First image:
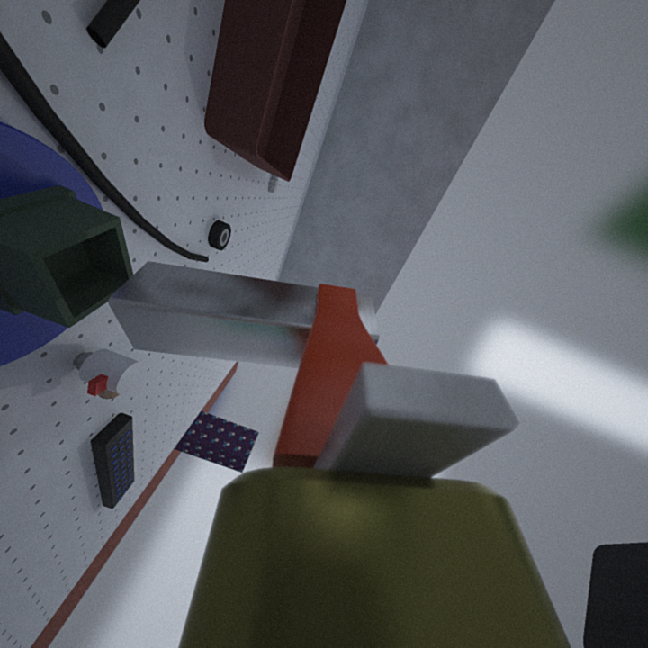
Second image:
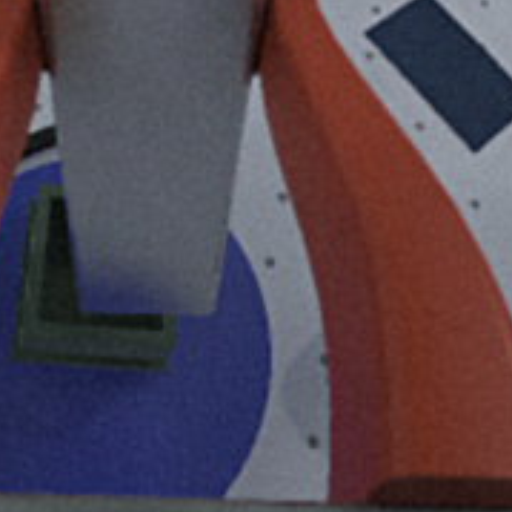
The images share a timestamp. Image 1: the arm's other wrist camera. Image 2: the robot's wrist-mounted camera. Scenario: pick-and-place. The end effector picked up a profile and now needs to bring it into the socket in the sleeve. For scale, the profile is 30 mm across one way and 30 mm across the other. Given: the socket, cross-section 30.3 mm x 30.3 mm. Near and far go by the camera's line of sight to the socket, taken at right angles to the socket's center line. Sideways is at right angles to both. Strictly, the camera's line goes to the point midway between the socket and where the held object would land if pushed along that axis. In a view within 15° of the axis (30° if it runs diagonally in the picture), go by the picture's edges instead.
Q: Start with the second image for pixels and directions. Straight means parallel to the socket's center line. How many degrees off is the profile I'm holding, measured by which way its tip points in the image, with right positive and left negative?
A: 14°
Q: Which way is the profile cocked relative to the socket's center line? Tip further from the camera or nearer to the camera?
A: Nearer
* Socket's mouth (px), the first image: [94, 272]
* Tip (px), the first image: [142, 305]
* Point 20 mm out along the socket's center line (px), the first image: [140, 290]
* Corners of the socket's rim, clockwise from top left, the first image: [42, 258], [115, 226], [129, 281], [74, 318]
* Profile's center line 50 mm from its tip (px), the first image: [254, 320]
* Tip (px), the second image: [147, 247]
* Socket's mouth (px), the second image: [104, 261]
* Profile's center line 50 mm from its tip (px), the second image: [149, 121]
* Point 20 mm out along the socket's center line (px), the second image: [115, 239]
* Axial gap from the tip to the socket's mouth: 20.9 mm
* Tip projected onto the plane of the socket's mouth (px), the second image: [133, 269]
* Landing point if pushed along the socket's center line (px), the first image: [97, 287]
